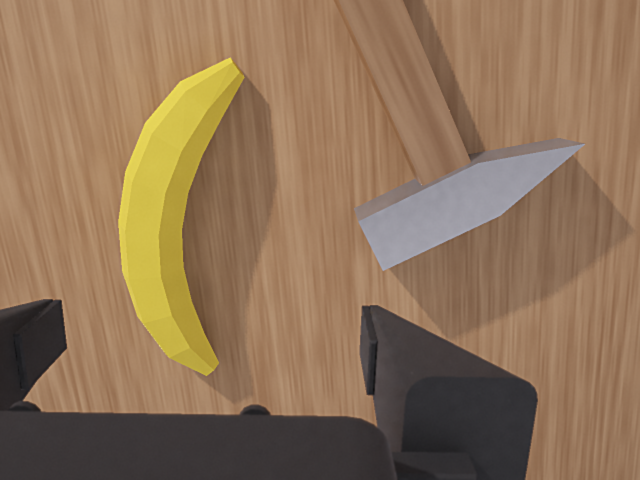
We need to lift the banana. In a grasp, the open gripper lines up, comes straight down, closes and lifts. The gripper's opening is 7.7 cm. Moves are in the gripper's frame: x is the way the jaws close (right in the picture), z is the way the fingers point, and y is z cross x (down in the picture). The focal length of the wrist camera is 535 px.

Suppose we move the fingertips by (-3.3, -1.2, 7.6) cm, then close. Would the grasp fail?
Yes.

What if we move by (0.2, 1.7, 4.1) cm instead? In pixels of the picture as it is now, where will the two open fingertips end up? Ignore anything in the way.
(129, 319) and (354, 323)

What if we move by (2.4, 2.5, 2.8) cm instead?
(185, 360) and (422, 364)

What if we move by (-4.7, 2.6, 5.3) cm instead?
(8, 324) and (218, 328)
